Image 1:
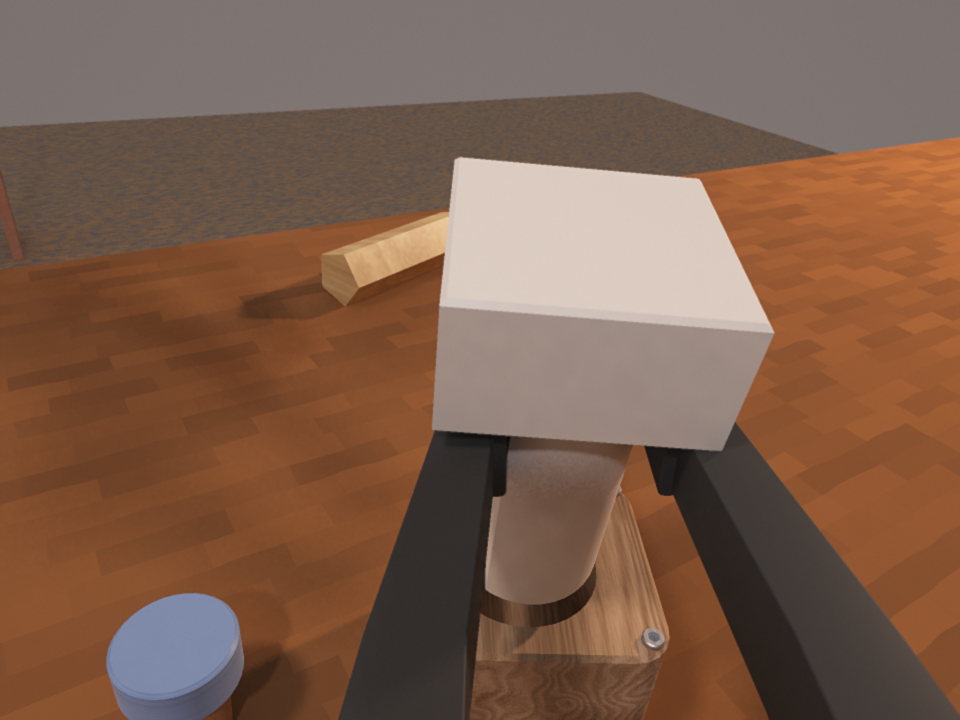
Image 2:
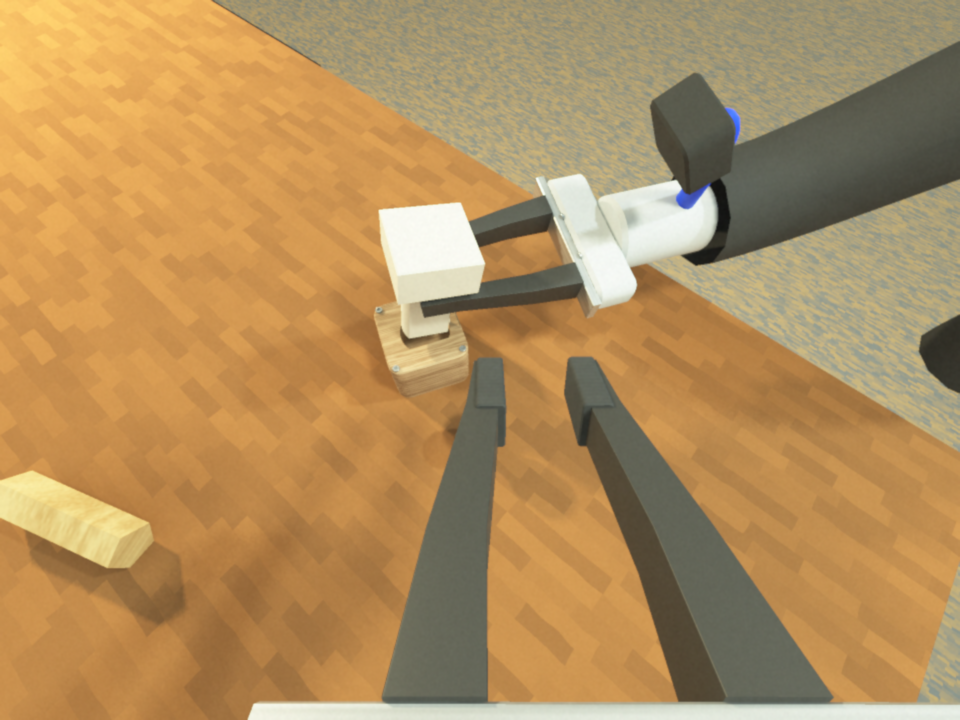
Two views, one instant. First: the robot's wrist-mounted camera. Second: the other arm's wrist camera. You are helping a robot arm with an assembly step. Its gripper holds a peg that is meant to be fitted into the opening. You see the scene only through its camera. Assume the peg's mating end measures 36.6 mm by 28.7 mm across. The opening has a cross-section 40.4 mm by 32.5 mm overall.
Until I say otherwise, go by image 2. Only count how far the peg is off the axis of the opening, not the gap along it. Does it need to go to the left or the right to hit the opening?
left
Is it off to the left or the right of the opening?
right
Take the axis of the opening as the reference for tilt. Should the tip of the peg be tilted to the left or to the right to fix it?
The tip should be tilted to the right.
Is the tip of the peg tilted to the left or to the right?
The tip is tilted to the left.
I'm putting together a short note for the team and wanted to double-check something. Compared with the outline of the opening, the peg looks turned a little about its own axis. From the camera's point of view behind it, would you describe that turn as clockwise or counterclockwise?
Clockwise
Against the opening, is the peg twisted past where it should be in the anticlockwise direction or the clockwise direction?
clockwise
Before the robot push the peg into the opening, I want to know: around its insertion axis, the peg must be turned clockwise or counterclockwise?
Counterclockwise
